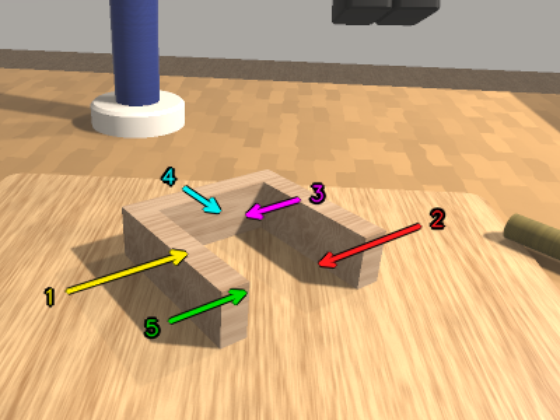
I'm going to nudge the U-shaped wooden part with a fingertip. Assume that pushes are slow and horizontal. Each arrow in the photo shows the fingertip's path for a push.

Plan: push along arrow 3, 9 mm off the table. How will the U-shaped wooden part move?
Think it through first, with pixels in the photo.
The push goes from [297, 199] to [248, 214].
In the photo, it goes mostly left.
The center of mass is at [236, 235]. Projected to the push's height, it's at [235, 245].
The push's line passes above the center of mass.
Pushing left, above the center of mass, turns it counterclockwise.
Answer: It slides, and turns counterclockwise by about 15° (seen from above).
